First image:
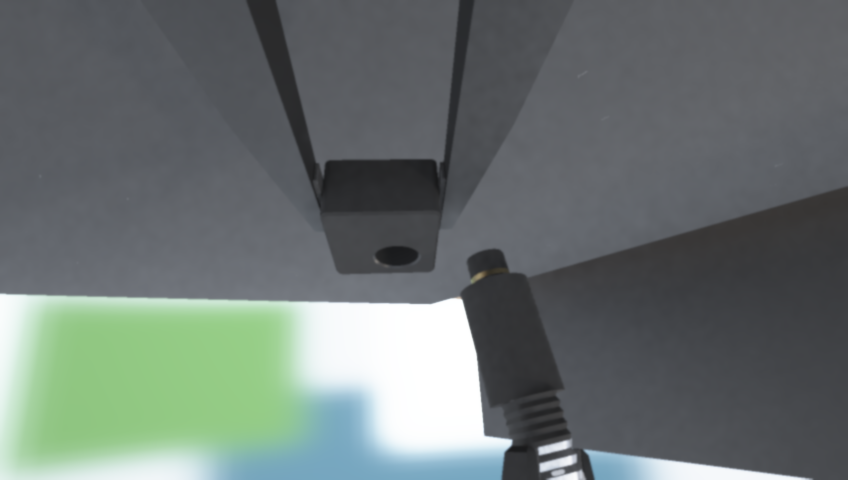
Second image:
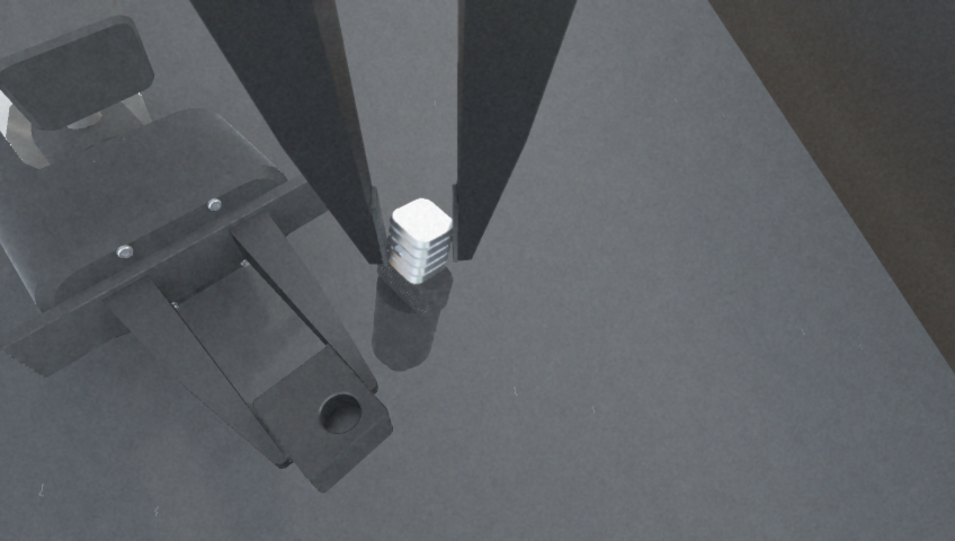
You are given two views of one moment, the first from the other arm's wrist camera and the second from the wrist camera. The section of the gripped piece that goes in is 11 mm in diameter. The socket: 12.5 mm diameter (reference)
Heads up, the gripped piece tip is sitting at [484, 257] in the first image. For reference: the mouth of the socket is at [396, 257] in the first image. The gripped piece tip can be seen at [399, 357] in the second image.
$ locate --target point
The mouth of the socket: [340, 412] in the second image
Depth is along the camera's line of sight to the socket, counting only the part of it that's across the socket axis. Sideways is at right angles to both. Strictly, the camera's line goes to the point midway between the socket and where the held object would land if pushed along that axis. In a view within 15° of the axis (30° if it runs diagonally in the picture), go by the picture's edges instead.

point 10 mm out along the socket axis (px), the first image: [397, 289]
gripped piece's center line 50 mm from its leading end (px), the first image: [541, 446]
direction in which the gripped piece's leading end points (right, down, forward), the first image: [-0.21, -0.88, 0.43]
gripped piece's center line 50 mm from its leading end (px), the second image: [416, 259]
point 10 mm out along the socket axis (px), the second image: [333, 400]
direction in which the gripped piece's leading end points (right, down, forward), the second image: [-0.21, 0.64, 0.74]
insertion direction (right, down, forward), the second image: [-0.03, 0.60, 0.80]
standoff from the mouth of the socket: 1.1 mm
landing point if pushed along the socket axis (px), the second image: [399, 359]
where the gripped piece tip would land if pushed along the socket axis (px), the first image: [484, 253]
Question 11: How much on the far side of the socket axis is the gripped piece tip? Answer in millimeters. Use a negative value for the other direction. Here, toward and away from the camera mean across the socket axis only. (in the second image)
10.2
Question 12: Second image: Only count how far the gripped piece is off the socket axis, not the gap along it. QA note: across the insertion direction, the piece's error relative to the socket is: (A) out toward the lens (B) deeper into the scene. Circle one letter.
B
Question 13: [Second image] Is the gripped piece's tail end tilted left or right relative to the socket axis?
right
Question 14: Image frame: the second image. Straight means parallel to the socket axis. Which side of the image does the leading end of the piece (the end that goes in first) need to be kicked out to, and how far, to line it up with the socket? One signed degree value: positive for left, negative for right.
-11°
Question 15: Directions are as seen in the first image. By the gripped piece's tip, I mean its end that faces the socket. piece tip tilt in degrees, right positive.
-9
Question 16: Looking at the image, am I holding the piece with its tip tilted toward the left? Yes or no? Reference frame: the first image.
Yes
